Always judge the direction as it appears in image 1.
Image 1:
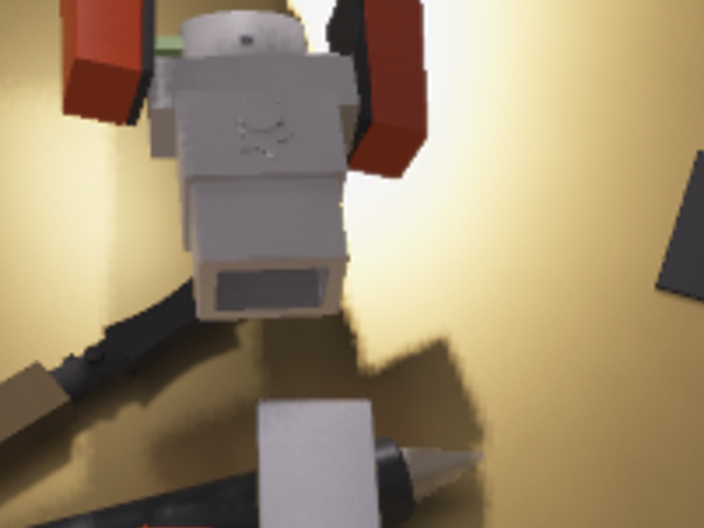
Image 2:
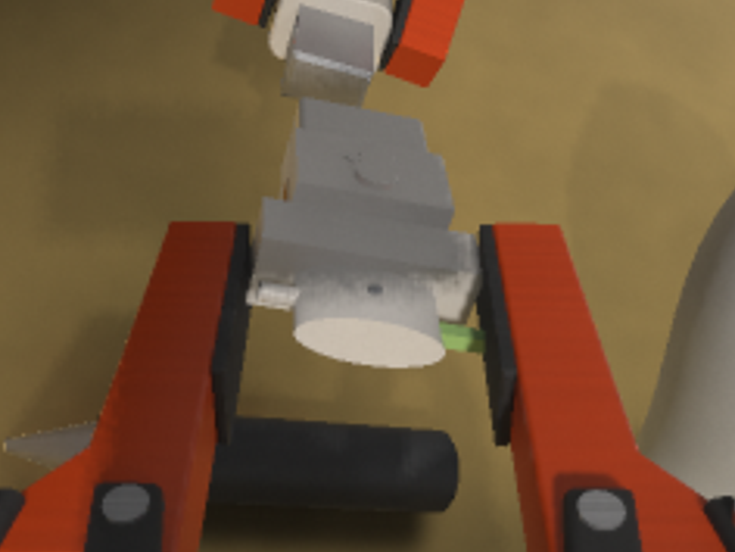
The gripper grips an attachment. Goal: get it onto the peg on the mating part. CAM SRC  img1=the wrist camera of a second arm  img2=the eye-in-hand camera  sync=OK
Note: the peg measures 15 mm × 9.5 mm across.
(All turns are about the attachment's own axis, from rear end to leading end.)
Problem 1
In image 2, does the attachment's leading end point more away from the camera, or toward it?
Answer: away
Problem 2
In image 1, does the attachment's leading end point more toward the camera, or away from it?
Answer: toward
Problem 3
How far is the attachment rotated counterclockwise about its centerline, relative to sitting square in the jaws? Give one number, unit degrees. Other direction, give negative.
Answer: 14
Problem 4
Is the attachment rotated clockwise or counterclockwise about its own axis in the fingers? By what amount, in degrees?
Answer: counterclockwise, 14°
